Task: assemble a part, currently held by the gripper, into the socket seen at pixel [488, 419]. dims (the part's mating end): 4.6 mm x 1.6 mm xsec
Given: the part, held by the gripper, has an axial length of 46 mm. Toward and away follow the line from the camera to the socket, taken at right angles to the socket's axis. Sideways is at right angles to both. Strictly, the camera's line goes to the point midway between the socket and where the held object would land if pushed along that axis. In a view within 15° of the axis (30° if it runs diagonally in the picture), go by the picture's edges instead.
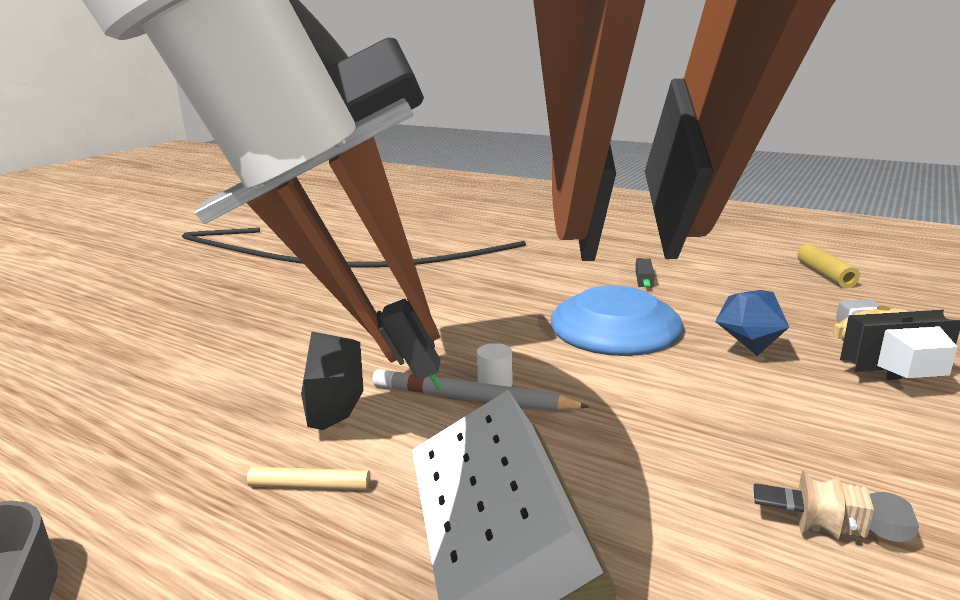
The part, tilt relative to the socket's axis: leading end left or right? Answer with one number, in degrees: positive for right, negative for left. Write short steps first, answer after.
Leading end at (439, 387)
30 mm back along its center line: (409, 336)
If it were straight, that would be at (404, 340)
The difference has a component of 6.3 px right
At about 2.25 px/mm, that's 6.3 / 2.25 = 2.8 mm
Its rear end leans asin(2.8 / 30) = 5° that way, so its leading end points left
Answer: -5
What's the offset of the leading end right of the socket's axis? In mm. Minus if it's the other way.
-9.2
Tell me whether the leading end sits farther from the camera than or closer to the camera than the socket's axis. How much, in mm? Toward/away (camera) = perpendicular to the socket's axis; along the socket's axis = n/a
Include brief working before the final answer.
Leading end at (439, 387), socket at (488, 419)
Gap along the axis ≈ 7.3 mm
Pushed straight in, it lands at (447, 398)
Its miss has a component of 41.4 px farther from the camera
Scale that way ≈ 1.18 px/mm
Offset = 41.4 / 1.18 = 35.1 mm
Answer: Farther, 35.1 mm
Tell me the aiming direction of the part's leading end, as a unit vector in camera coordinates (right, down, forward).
[0.42, 0.81, 0.41]
